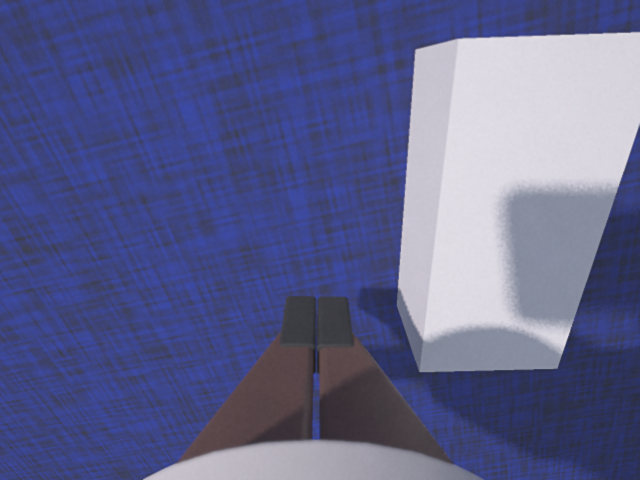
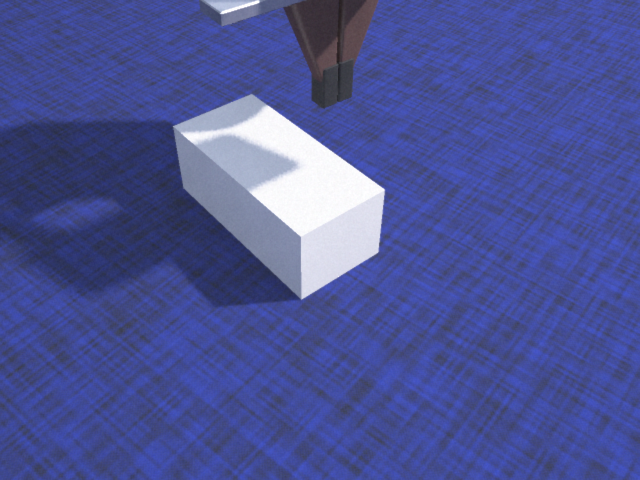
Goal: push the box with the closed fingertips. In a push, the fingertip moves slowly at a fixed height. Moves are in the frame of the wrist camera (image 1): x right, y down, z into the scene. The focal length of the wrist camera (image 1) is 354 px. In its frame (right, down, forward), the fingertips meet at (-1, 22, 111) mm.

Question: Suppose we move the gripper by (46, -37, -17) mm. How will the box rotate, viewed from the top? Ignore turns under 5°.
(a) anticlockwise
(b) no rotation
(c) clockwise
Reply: c

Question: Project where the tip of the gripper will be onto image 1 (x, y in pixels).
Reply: (490, 182)

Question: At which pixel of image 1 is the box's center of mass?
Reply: (488, 213)

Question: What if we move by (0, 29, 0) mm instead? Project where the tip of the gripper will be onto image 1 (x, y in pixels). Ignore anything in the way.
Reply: (316, 401)

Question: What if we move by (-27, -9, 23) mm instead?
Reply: (247, 275)
